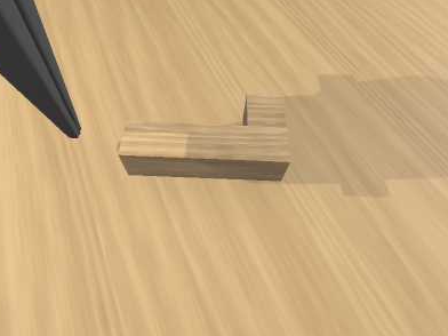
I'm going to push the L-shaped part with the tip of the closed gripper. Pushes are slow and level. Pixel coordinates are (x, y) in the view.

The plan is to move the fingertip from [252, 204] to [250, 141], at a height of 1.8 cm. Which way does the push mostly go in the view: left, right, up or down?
up

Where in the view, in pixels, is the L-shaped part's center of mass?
[218, 145]

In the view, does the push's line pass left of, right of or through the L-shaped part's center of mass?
Right of it

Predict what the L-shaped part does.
It slides, and turns counterclockwise by about 20° (seen from above).
